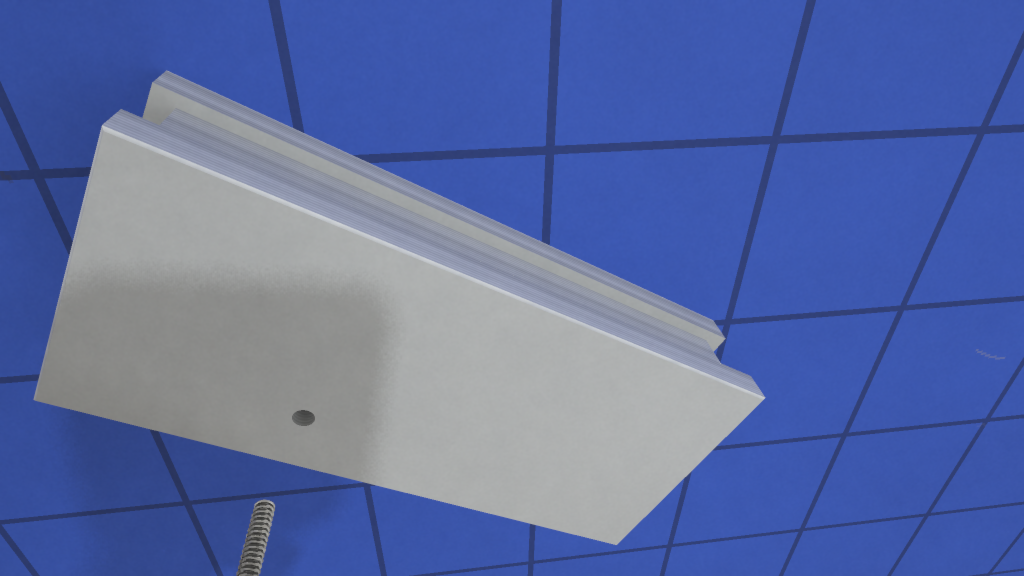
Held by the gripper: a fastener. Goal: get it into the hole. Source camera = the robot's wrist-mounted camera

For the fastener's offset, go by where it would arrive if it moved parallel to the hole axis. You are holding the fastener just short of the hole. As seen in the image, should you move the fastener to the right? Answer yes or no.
Yes

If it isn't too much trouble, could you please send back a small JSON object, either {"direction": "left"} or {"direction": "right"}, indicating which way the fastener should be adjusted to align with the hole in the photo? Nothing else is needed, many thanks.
{"direction": "right"}

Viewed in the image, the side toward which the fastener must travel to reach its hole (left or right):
Right

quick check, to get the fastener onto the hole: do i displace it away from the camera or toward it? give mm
toward the camera, 7 mm

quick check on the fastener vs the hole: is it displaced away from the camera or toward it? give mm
away from the camera, 7 mm

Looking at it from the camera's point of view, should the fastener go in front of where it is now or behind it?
front
